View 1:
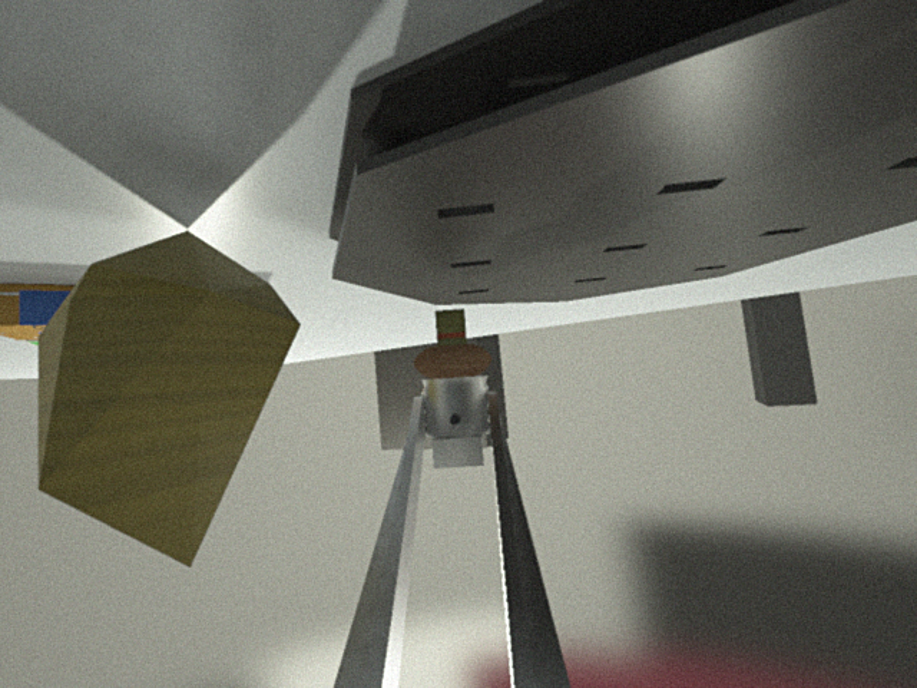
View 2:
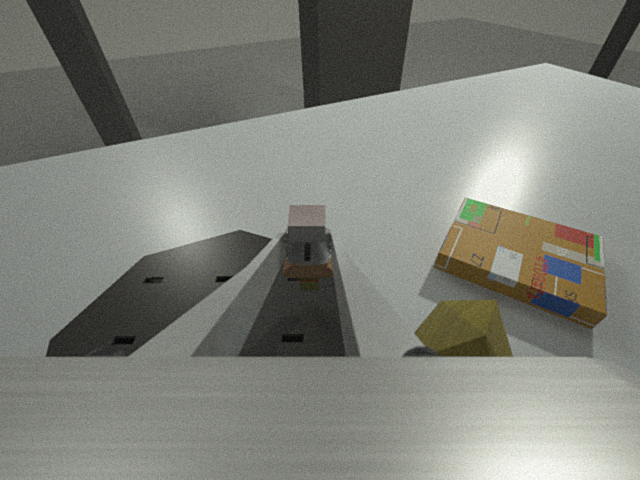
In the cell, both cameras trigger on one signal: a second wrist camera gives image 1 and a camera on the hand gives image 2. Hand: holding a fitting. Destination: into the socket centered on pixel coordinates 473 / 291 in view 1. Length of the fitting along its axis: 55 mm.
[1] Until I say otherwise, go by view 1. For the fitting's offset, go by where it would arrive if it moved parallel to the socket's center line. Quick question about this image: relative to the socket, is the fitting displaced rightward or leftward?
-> It's displaced leftward.
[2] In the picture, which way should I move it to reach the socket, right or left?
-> right
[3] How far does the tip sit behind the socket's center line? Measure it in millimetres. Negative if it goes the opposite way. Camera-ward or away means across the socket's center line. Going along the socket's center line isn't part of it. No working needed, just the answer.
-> -15.0
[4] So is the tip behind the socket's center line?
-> No
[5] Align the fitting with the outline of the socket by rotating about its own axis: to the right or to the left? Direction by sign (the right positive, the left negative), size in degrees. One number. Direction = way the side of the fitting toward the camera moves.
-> 0
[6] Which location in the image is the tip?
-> (449,310)
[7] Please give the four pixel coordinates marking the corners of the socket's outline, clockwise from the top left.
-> (458,292), (488,288), (488,291), (458,294)
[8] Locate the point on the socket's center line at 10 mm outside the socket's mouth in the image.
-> (475,316)
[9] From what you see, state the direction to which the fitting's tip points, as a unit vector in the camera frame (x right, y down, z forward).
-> [-0.07, -0.99, 0.08]
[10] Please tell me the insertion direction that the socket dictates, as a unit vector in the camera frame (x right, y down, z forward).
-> [-0.09, -0.99, 0.09]
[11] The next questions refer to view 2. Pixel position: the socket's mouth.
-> (296,278)
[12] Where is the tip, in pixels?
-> (309,288)
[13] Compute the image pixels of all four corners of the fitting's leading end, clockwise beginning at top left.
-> (301,285), (318,285), (318,290), (300,290)
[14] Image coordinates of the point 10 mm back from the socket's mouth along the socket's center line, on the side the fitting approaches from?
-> (295,267)
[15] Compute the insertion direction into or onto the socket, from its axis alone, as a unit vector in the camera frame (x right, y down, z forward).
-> [0.02, 0.72, 0.69]
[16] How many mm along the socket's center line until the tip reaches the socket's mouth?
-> 9.0 mm
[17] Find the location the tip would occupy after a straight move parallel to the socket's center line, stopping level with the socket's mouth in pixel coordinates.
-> (310,297)
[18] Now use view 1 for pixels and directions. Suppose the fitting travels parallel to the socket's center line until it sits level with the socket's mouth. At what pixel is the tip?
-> (447,285)
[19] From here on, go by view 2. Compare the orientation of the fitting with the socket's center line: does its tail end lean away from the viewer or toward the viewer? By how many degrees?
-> 0°
